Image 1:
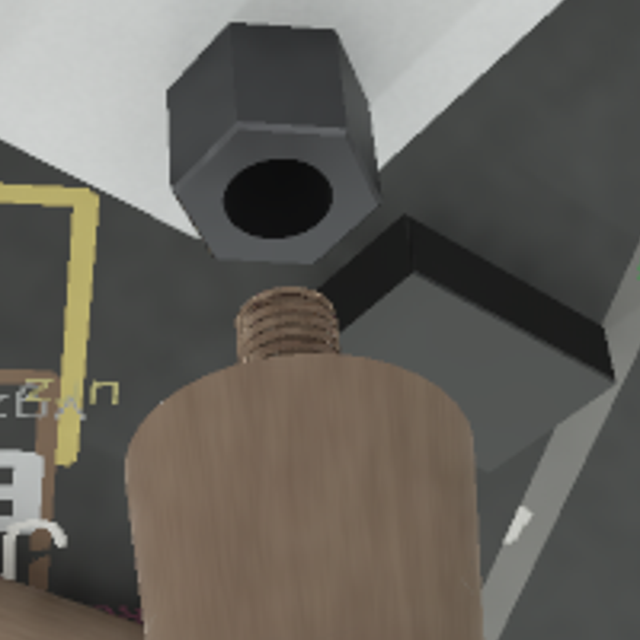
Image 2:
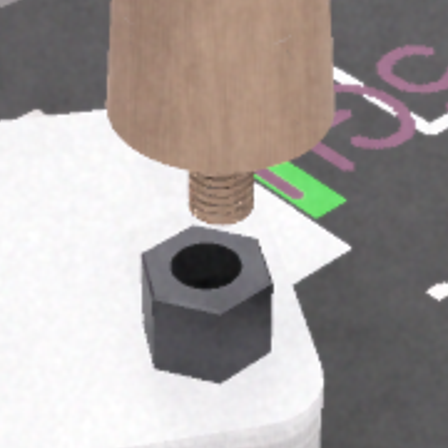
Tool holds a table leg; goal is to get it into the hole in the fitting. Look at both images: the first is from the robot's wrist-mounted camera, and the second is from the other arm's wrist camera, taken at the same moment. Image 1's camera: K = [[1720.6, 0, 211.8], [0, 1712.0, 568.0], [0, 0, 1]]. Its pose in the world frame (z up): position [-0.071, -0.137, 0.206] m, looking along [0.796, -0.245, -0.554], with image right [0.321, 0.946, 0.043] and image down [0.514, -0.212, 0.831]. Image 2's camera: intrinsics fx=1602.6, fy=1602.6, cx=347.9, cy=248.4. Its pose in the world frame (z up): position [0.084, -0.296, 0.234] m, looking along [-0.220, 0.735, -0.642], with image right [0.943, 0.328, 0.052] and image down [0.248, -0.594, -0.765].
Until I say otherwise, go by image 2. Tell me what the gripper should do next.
Shift the table leg 2 mm left and 2 mm away from the camera. Then push it straight in.
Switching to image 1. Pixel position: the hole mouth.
[277, 199]
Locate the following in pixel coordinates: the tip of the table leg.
[285, 318]
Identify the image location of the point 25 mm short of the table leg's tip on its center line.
[309, 586]
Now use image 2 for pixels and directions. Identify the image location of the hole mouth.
[206, 265]
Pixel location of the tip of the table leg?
[221, 206]
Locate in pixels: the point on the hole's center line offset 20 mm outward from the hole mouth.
[205, 133]
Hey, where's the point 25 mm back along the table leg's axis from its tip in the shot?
[221, 24]
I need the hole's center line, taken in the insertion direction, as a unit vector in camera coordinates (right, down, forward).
[-0.05, 0.77, 0.64]
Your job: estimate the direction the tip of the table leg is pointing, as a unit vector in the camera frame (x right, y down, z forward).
[-0.05, 0.77, 0.64]
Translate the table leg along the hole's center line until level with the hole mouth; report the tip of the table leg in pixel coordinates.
[221, 274]
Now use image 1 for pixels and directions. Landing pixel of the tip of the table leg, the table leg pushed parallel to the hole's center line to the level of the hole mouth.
[277, 221]
